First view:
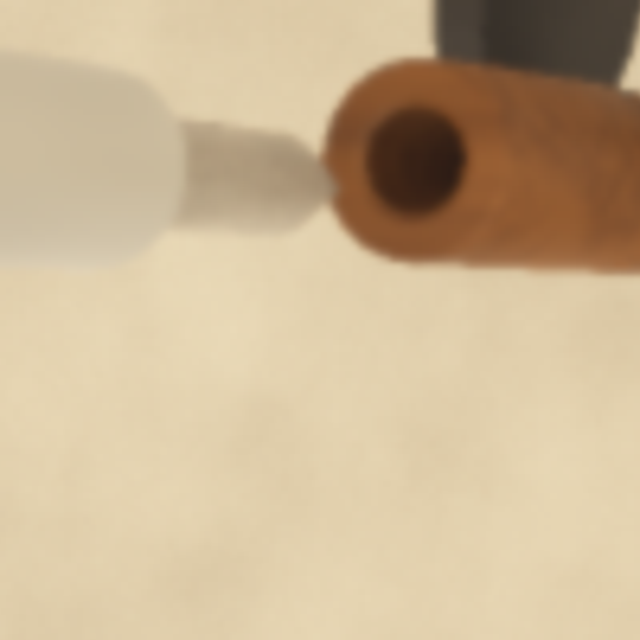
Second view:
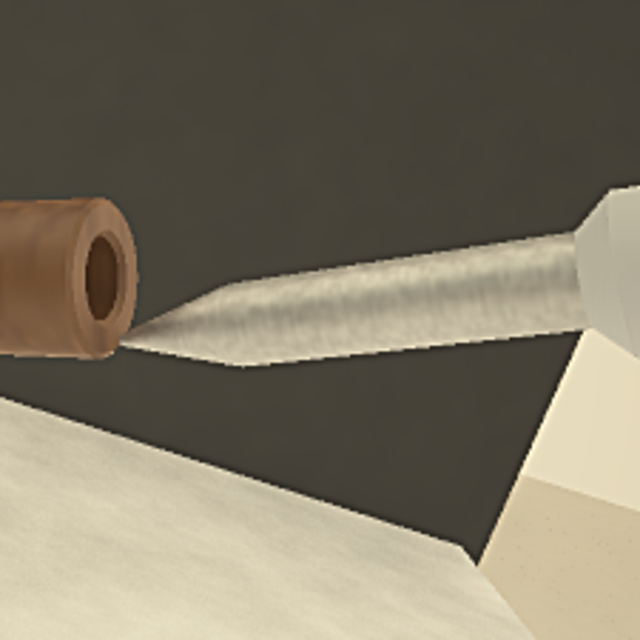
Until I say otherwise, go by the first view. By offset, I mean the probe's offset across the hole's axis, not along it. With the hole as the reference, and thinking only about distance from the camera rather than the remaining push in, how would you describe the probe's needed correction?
Closer to the camera
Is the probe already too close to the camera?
No
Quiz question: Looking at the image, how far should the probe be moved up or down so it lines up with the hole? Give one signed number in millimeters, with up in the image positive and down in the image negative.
+2.0 mm
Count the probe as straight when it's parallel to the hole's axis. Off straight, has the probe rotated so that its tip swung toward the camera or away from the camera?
Away from the camera
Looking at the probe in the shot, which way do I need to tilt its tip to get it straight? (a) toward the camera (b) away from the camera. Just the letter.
a
